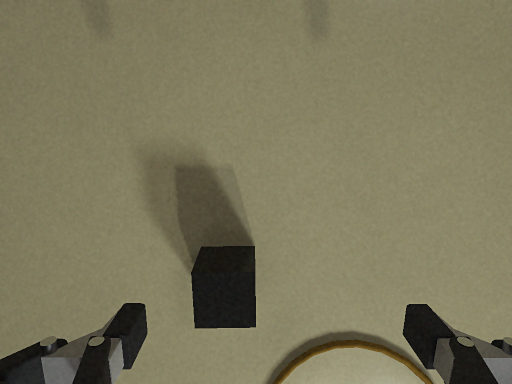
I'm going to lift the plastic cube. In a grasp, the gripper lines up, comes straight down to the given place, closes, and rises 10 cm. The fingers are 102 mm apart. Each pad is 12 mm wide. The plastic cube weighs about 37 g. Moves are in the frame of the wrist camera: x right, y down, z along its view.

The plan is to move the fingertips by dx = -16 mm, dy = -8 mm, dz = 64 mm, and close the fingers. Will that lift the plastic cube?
Yes

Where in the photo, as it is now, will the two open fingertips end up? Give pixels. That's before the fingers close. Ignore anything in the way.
(157, 262) and (328, 263)

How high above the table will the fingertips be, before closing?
17 mm
